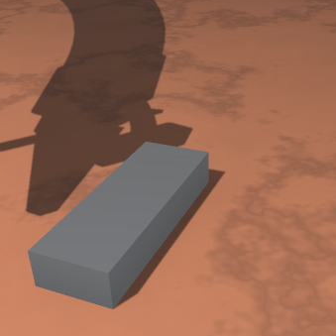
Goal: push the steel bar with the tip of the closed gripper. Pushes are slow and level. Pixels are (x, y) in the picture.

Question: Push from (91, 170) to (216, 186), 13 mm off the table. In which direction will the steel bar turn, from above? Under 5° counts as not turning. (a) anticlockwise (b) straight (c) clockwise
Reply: c

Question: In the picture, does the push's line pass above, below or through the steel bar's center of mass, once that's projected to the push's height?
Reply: Above it

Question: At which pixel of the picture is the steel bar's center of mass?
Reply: (132, 211)

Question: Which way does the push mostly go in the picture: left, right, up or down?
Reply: right
